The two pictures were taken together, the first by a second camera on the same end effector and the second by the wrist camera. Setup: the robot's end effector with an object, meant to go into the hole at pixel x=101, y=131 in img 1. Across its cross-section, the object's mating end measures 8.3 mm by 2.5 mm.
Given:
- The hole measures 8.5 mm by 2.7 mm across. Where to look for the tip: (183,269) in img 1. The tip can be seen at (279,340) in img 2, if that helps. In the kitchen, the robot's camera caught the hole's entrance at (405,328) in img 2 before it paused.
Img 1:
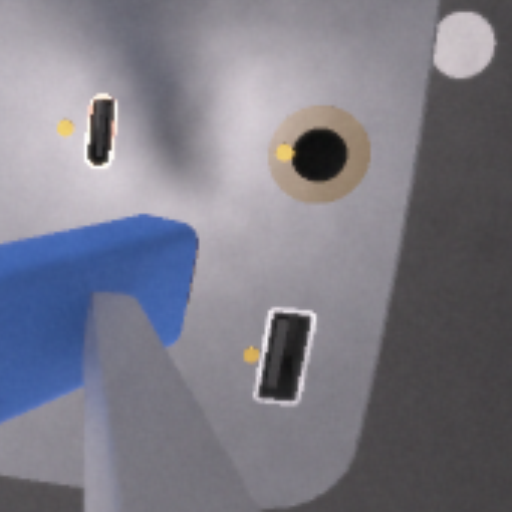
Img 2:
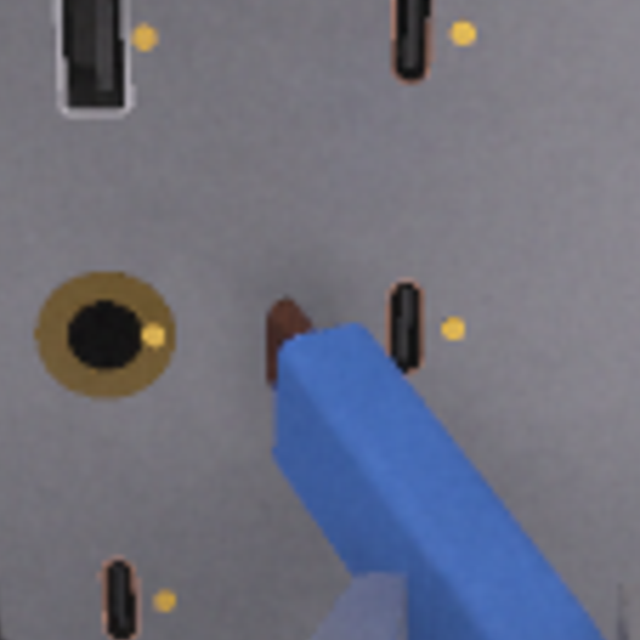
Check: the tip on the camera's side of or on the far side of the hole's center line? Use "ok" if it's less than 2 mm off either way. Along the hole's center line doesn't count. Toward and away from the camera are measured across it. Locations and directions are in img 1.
Far side
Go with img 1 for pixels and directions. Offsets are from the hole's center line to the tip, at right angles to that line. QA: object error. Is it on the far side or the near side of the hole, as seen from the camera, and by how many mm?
Far side, 7.2 mm
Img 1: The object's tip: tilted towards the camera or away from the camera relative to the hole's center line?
Away
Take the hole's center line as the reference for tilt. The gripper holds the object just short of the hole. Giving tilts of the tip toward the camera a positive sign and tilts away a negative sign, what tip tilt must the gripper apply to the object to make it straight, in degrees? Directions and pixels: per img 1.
+11.1°
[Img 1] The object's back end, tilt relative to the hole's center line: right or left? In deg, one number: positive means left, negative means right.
22.7
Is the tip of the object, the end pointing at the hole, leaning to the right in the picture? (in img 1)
Yes
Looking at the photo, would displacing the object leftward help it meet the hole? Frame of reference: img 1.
Yes
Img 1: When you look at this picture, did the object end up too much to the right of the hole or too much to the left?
right
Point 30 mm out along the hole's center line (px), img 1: (69,224)
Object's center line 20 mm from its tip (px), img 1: (98,299)
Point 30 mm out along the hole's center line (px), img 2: (438,496)
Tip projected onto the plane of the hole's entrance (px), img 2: (273,245)
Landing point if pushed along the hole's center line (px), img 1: (188,205)
